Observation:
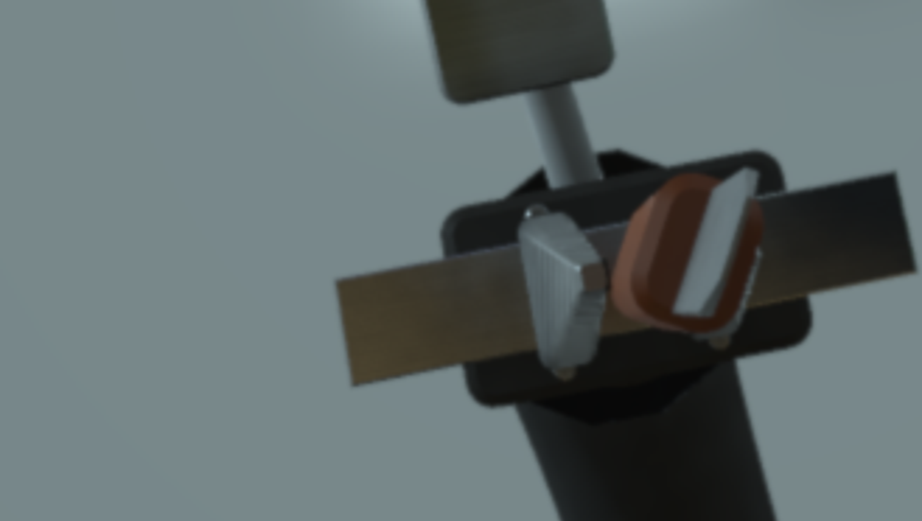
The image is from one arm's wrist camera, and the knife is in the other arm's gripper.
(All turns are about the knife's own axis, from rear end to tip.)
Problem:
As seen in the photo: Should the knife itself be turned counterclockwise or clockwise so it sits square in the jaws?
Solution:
counterclockwise
